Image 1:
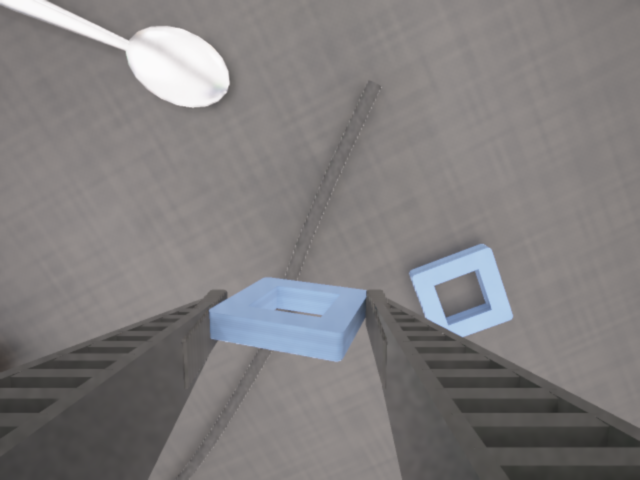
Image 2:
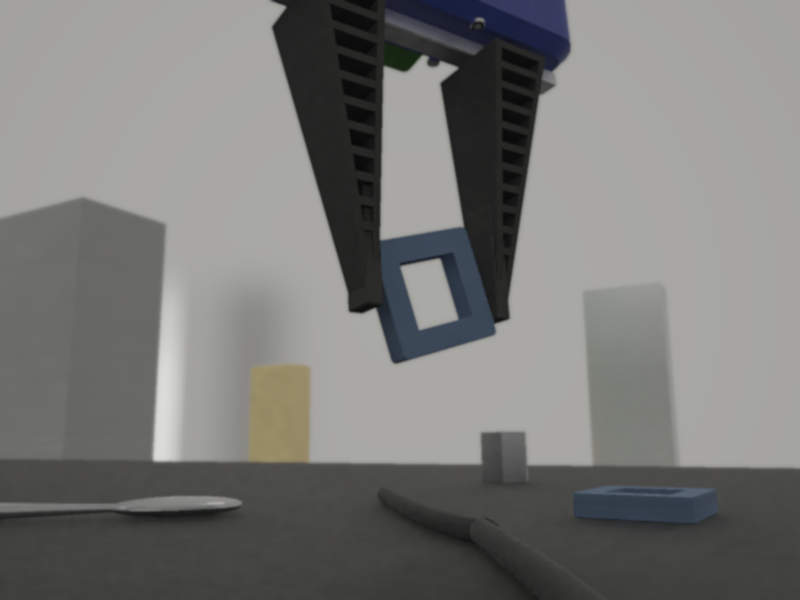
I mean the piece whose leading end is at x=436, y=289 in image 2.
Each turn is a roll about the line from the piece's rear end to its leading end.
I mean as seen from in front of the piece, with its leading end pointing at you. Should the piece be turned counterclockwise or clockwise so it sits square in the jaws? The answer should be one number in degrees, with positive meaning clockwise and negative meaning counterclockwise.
+16
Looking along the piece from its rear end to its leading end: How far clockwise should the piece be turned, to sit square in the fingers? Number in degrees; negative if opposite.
-16
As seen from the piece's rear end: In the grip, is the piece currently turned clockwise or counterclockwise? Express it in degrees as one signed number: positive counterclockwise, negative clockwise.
-16
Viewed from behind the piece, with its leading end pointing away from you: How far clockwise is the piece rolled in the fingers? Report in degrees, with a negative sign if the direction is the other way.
+16
